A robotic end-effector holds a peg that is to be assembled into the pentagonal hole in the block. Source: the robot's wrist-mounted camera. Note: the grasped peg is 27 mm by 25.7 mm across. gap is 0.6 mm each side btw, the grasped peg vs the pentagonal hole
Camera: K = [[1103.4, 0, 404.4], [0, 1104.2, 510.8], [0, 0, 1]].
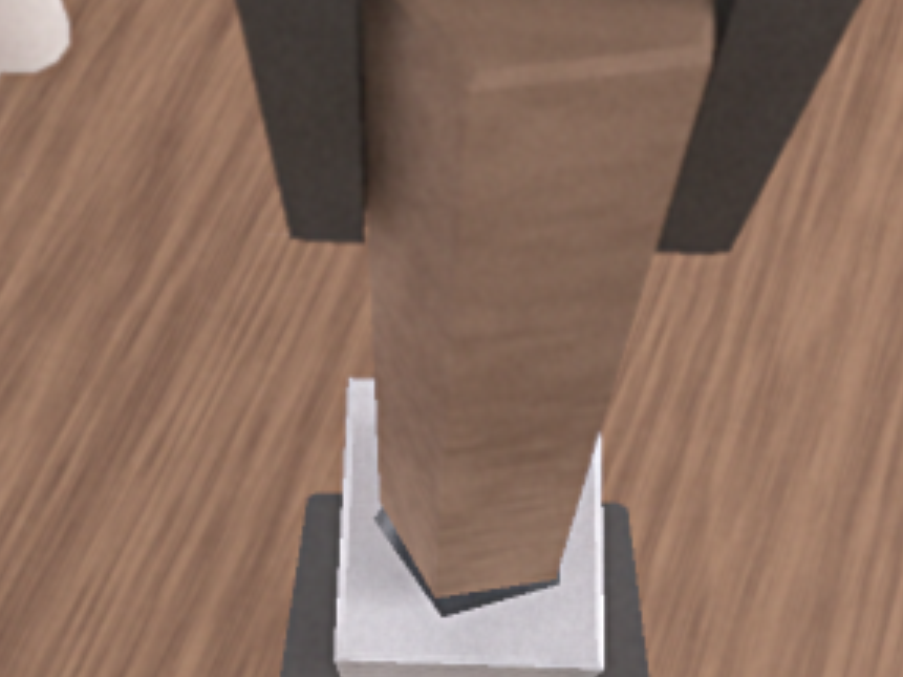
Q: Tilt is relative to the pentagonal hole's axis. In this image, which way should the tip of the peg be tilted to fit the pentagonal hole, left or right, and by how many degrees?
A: Left, 3 degrees
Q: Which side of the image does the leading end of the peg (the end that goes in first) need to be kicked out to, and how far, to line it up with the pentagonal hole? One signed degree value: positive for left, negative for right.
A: 3°
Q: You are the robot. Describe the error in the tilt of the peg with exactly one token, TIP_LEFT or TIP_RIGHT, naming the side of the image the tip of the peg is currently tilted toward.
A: TIP_RIGHT
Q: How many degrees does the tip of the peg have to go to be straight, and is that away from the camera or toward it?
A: 10°, away from the camera
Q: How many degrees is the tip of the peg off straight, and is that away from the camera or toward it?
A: 10°, toward the camera
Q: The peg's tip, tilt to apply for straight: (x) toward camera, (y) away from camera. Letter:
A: y
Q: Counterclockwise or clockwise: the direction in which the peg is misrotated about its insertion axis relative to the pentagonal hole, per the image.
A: clockwise
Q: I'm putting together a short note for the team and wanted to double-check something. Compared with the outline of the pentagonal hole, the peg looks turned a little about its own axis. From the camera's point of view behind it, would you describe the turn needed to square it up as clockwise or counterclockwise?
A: Counterclockwise
